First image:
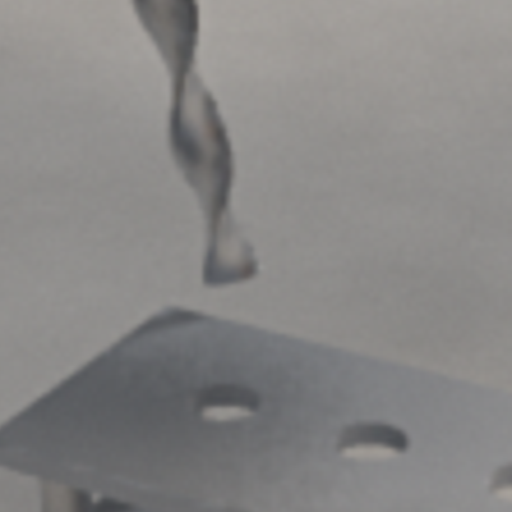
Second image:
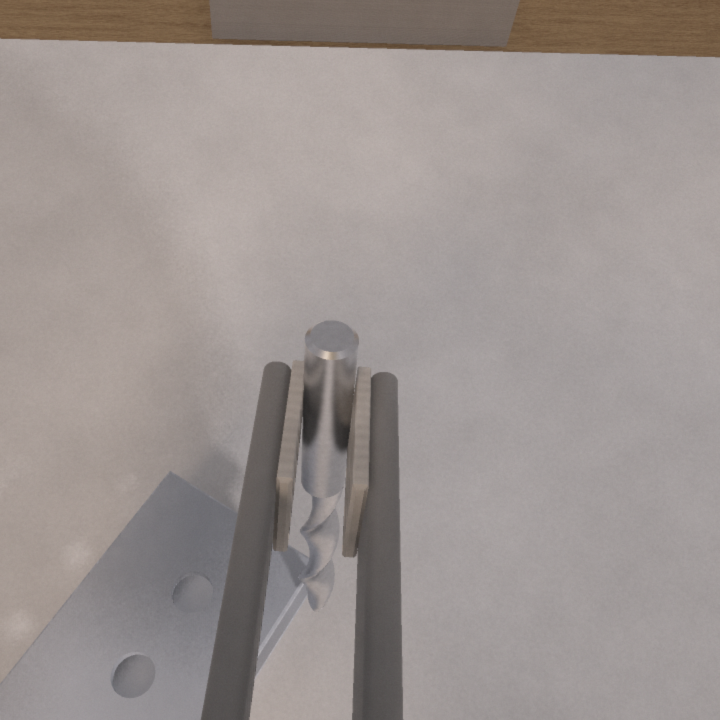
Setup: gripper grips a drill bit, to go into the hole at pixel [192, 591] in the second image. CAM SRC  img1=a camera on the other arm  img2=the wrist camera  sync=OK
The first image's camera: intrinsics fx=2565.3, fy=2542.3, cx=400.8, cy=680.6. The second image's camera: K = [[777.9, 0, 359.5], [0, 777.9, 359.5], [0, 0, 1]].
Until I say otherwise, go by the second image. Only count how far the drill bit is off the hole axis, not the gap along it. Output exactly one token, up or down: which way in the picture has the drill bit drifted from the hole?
down
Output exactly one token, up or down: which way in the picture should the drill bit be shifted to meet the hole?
up
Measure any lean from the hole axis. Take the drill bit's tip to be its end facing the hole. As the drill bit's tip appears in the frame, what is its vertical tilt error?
Tip tilted down
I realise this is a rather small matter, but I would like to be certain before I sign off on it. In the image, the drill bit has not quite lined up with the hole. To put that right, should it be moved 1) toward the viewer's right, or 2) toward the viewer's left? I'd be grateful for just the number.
2
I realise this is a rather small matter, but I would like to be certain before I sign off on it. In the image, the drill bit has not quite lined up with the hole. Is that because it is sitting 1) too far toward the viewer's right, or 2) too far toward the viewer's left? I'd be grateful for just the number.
1
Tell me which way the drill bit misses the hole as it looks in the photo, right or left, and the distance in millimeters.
Right, 21.4 millimeters
